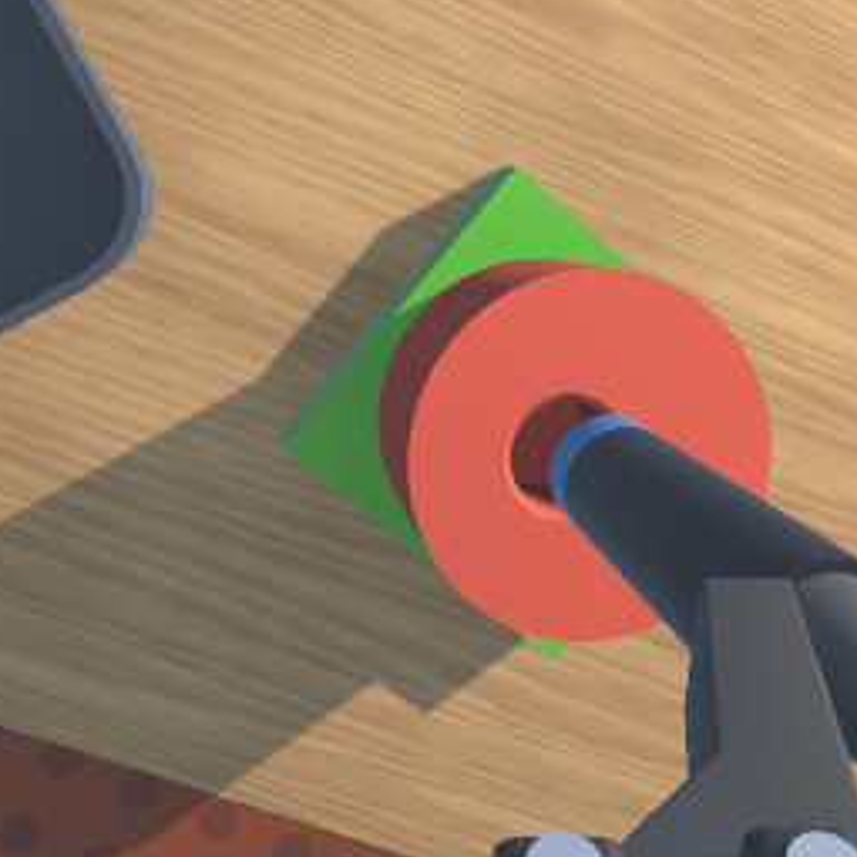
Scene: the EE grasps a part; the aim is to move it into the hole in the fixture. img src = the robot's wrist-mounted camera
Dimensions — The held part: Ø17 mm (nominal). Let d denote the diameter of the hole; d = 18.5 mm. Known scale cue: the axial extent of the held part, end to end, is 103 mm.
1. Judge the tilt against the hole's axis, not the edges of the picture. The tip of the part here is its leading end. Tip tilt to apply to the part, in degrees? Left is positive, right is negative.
+3.2°
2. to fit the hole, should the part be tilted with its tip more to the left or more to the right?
left
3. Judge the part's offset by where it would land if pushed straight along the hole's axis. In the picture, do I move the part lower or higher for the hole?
Move it lower in the picture.
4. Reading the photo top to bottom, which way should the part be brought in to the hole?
Toward the bottom
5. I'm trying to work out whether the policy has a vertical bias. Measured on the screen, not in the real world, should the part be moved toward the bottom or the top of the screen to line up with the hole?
Bottom
